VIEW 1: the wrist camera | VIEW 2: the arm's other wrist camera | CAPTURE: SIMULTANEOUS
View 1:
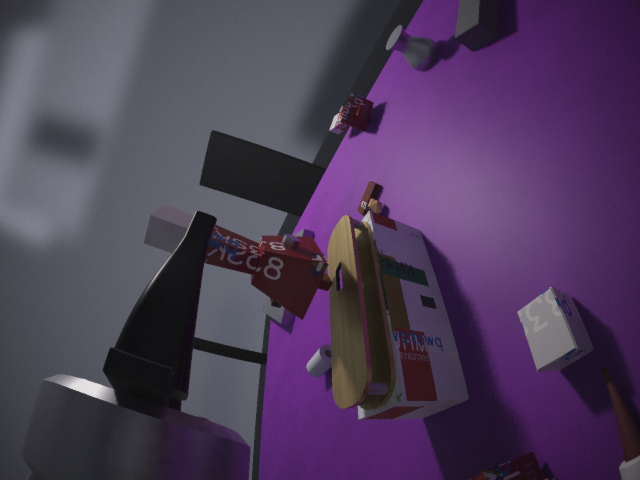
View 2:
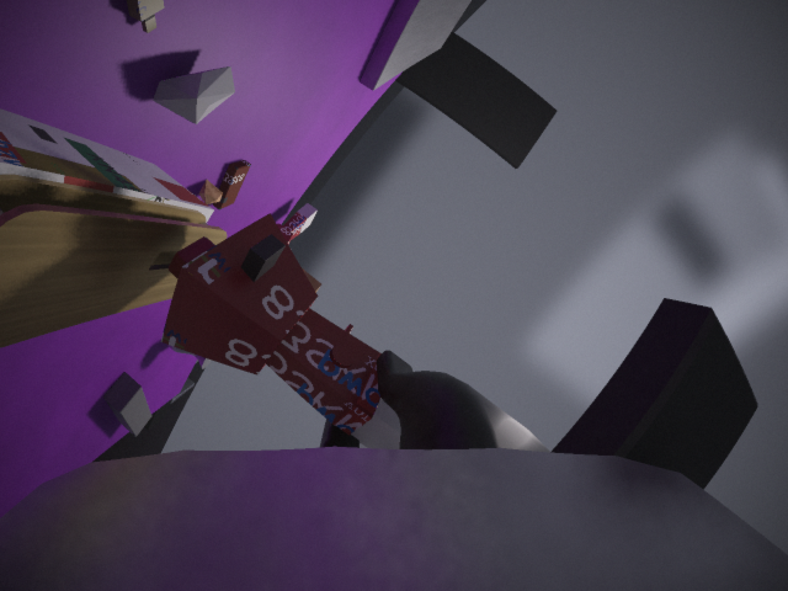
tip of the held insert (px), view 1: (326, 281)
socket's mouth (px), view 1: (338, 277)
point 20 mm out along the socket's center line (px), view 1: (302, 267)
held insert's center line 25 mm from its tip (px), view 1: (281, 266)
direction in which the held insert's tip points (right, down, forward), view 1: [0.89, 0.32, 0.32]
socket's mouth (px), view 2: (168, 260)
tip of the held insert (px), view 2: (188, 250)
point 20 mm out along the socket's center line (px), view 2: (217, 300)
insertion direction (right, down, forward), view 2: [-0.81, -0.58, -0.12]
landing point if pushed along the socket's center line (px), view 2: (179, 243)
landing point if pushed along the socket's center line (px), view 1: (333, 282)

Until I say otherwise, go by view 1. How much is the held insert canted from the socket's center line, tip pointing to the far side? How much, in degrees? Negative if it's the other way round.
2

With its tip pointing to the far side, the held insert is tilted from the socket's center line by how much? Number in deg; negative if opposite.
2

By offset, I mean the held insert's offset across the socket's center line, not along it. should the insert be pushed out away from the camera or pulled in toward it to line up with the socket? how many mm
pulled in toward the camera, 5 mm

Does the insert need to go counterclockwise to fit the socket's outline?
No

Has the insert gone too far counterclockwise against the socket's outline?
Yes

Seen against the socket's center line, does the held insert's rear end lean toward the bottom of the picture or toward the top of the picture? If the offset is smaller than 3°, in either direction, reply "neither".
neither

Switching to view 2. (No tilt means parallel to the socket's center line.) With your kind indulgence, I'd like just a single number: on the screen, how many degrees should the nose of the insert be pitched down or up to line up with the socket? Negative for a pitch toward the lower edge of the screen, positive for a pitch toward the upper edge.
-3°

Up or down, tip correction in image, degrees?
Down 3°
